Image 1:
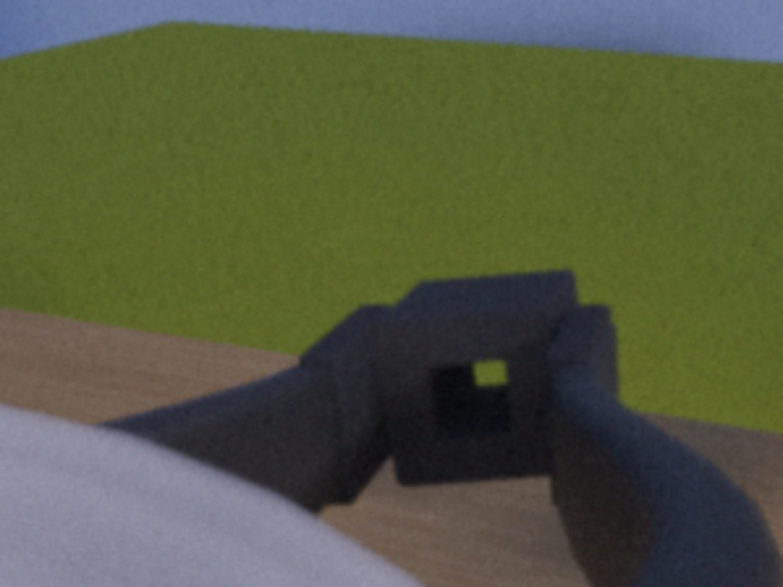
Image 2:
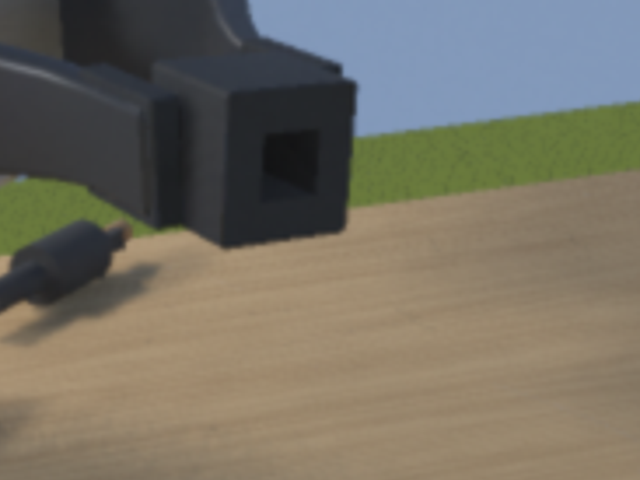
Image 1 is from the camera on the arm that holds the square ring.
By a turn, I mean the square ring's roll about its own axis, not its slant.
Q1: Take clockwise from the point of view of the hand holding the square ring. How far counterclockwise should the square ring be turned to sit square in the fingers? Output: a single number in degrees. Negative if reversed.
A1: -5
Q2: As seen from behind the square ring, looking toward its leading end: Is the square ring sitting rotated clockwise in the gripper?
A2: No
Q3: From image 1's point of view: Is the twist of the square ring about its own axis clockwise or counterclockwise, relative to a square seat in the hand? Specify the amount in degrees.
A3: Counterclockwise, 5°
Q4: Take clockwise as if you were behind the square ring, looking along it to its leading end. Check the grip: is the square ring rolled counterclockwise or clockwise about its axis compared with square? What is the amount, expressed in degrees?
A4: Counterclockwise, 5°
